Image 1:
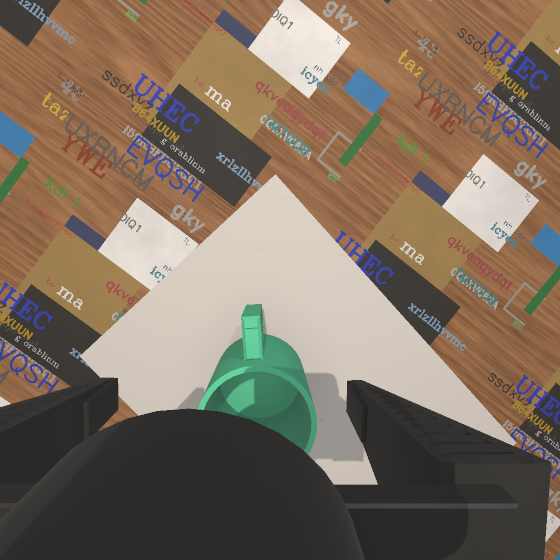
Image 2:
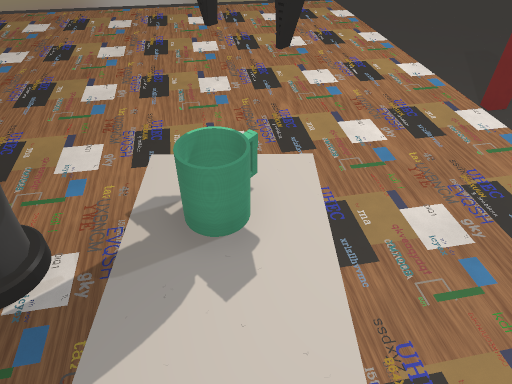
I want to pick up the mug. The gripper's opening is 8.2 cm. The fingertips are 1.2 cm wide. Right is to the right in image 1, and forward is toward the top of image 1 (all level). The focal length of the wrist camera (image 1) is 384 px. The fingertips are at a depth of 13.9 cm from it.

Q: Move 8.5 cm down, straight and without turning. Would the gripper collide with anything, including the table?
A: No.
